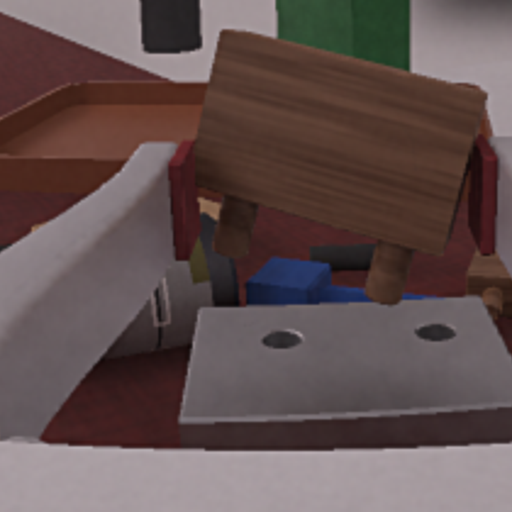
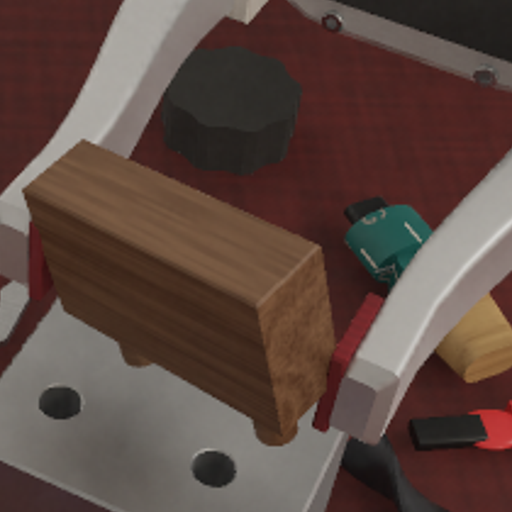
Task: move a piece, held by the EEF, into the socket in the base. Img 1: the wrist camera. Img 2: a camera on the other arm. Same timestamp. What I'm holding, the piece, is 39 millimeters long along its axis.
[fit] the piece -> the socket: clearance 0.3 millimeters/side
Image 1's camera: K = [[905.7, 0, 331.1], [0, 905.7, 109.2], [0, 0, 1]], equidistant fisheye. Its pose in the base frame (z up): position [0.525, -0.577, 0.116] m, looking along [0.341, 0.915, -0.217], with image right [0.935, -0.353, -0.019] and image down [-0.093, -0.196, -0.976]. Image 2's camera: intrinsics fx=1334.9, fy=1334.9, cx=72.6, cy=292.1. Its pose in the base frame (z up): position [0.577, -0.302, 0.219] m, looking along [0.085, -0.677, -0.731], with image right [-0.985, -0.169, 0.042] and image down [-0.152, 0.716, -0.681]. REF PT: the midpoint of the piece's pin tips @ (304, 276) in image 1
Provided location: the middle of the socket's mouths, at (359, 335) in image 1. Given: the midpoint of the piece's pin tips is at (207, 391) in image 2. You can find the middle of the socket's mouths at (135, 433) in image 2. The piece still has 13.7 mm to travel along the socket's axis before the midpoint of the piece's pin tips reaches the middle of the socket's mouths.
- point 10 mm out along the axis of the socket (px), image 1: (358, 286)
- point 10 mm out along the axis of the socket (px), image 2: (140, 396)
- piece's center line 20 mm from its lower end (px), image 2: (185, 306)
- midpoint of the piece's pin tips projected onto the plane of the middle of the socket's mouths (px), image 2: (197, 443)
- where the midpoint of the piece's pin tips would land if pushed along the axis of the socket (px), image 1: (306, 345)
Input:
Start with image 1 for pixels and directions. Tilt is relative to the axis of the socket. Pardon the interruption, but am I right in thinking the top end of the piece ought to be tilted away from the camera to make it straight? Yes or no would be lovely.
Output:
No
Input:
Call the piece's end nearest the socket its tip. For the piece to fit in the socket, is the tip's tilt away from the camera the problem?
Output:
No
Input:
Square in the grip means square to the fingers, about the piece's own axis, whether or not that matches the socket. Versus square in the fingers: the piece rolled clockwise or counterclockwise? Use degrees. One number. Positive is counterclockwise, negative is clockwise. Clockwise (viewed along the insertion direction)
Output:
-14
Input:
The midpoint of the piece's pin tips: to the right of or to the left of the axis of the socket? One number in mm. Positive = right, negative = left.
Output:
-9.7
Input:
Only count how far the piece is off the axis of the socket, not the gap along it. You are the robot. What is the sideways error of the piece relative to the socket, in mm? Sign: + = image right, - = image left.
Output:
-9.7 mm
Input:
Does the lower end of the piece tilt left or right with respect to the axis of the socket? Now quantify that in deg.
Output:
15 deg left
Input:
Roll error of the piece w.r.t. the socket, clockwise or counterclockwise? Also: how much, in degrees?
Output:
18 deg clockwise
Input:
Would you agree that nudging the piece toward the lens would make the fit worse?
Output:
Yes
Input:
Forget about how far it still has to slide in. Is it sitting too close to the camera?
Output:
Yes
